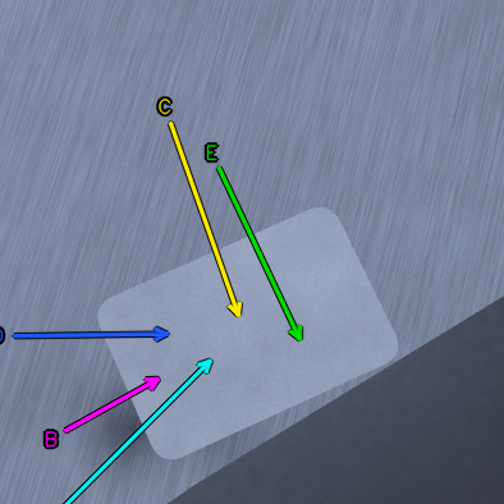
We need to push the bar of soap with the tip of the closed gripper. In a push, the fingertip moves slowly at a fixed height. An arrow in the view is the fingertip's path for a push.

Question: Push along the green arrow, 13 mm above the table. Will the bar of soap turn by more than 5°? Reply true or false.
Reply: true
